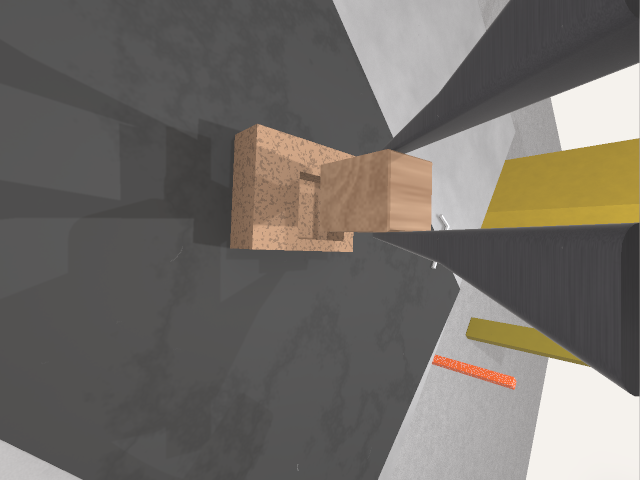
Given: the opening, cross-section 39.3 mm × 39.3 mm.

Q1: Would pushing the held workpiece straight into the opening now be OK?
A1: Not yet. Turn the held workpiece 3° clockwise, as seen from its rear end. Move the held workpiece 3 mm down in the image and 6 mm away from the camera. Then push it straight in.
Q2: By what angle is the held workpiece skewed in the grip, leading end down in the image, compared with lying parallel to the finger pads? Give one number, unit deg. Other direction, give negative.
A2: -1
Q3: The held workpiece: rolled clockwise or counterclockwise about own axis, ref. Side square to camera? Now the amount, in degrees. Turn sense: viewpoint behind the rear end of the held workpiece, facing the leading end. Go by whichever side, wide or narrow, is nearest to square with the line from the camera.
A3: Clockwise, 8°
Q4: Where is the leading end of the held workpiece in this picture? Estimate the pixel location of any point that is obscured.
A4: (342, 200)
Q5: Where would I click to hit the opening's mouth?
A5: (323, 208)
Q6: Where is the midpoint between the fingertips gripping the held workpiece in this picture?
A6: (375, 198)
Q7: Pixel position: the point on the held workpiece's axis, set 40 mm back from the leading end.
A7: (404, 194)
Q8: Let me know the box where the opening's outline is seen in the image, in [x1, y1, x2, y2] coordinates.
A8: [297, 171, 345, 241]
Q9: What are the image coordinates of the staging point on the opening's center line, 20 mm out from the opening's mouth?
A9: (347, 206)
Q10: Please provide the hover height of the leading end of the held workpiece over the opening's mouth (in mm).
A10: 22 mm
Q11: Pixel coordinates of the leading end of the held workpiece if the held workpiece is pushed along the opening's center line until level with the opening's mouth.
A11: (315, 204)
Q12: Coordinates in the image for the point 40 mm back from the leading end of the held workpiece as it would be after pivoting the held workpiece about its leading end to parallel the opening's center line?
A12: (405, 193)
